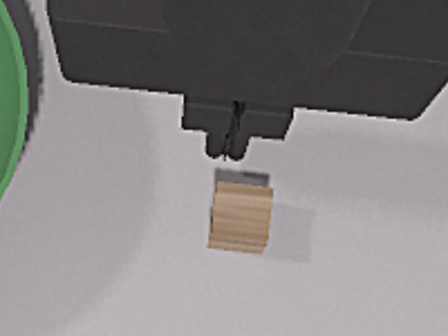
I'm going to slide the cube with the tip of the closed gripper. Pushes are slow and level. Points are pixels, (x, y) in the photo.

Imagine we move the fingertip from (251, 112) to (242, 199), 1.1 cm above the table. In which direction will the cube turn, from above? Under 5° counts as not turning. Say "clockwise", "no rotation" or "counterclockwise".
no rotation
